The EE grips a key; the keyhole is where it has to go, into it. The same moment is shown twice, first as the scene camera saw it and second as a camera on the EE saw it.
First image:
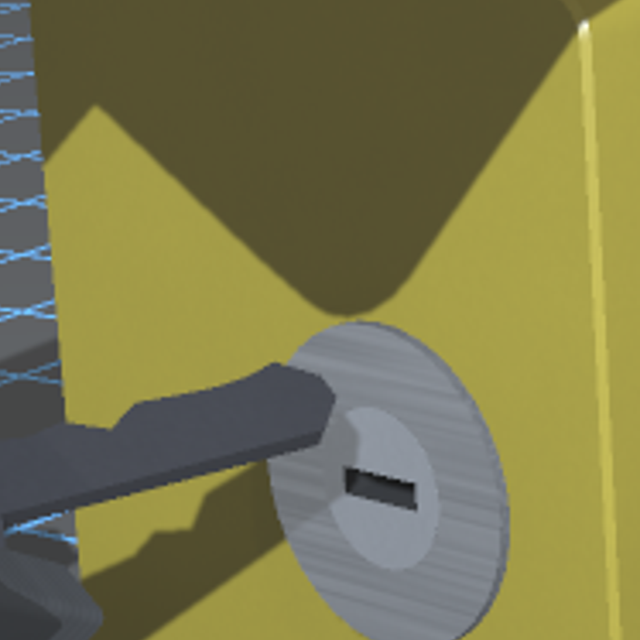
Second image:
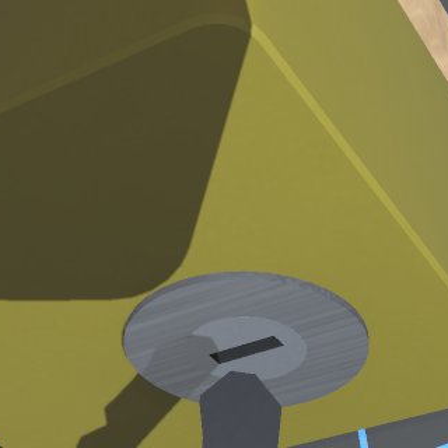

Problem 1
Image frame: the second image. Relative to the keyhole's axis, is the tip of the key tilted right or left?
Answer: right

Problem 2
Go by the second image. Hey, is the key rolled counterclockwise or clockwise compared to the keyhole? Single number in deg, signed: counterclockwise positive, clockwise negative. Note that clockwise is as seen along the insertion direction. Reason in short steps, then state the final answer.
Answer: Across its tip, its midline runs from (229, 375) to (254, 378)
Matched to the keyhole, that would run from (231, 378) to (253, 374)
So it's rolled about 34° clockwise
Answer: -34

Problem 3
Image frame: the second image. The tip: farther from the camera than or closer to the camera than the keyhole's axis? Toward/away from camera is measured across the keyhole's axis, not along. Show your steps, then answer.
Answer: The second image: tip at (242, 376), keyhole at (246, 349)
The first image: tip at (325, 393), keyhole at (380, 488)
Let g be the gap along the axis, d the offset away from the second image's camera, and s the offset to the right in the second image
s ≈ -0.3 mm
In the second image it looks 2.6 mm out along the axis: 0.86 g + 0.51 d = 2.6
In the first image it looks -8.7 mm across the axis (down is positive): 0.59 d + 0.81 s = -8.7
Solving: g = 11.5 mm, d = -14.3 mm
Answer: closer

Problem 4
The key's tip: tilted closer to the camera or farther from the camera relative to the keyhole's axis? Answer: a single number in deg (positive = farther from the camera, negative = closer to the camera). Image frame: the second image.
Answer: -3
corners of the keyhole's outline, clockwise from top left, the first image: (343, 465), (415, 483), (417, 511), (345, 493)
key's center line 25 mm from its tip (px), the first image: (66, 461)
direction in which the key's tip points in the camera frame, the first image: [0.89, -0.24, 0.38]
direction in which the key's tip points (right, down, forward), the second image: [0.12, -0.74, 0.66]
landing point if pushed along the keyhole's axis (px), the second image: (245, 279)
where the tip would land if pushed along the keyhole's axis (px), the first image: (430, 360)
